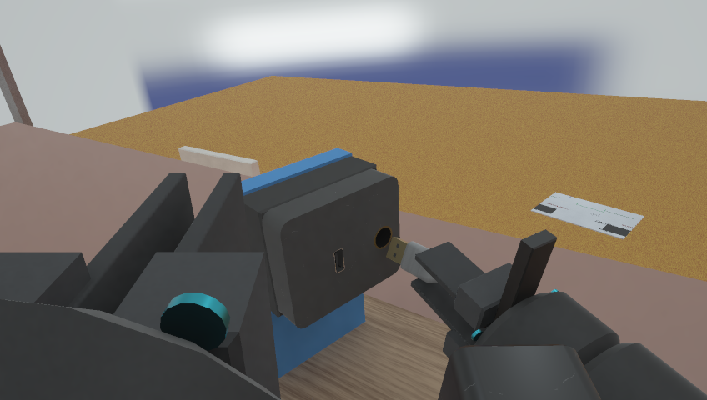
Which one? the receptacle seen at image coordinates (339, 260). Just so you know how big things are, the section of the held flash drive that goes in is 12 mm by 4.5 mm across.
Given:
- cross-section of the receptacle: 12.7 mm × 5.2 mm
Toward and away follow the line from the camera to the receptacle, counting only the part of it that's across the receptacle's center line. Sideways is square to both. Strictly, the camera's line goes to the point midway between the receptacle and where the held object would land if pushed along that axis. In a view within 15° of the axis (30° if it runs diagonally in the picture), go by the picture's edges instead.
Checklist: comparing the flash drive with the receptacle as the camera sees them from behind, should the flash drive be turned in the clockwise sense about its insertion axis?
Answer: No
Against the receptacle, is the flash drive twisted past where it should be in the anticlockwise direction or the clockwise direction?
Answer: clockwise
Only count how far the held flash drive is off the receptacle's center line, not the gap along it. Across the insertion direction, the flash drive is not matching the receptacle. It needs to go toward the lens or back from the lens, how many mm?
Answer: Toward the lens, 26.6 mm.
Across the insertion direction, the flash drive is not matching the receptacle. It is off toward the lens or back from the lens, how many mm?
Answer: Back from the lens, 26.6 mm.
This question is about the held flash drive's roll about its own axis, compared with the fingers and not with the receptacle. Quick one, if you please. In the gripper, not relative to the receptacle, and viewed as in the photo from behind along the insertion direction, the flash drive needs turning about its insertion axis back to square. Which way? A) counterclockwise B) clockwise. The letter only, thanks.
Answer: A
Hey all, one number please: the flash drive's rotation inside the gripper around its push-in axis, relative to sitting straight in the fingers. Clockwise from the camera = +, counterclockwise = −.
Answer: 30°
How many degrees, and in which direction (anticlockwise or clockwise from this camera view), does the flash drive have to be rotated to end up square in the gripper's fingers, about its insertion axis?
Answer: 30°, anticlockwise
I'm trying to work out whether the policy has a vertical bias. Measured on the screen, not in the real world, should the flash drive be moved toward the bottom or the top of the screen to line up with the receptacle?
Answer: Bottom
